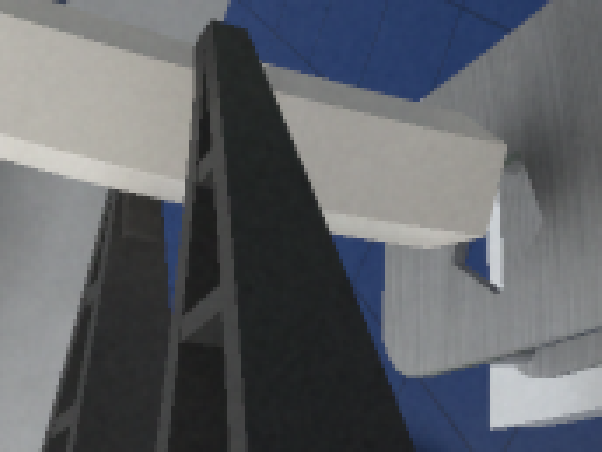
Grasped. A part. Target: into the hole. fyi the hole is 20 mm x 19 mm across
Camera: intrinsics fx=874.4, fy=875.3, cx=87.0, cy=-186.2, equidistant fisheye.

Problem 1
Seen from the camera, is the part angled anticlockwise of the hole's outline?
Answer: Yes
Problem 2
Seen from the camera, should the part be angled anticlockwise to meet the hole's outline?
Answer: No
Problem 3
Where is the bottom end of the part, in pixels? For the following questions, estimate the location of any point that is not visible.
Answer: (459, 183)
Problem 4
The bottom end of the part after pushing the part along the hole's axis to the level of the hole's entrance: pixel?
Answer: (495, 188)
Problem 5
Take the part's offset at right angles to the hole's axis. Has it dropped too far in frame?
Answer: No
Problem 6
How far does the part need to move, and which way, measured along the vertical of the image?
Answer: 4.6 mm toward the bottom
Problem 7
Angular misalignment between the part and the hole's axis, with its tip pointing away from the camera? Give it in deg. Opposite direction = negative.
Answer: 3
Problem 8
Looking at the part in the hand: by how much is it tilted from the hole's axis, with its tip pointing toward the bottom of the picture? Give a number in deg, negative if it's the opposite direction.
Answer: 1
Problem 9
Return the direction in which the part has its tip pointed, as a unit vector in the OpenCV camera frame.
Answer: [0.94, 0.33, 0.13]
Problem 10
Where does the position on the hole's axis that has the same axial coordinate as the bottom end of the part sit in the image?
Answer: (459, 217)
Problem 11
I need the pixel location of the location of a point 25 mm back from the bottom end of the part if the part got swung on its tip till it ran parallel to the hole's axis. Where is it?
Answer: (297, 155)
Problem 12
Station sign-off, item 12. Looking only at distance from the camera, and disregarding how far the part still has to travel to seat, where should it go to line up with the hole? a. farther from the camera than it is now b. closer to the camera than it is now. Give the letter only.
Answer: b
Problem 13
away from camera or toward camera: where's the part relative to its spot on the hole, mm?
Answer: away from camera, 1.4 mm
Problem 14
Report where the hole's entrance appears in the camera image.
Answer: (494, 221)
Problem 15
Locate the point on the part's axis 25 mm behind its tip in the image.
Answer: (303, 151)
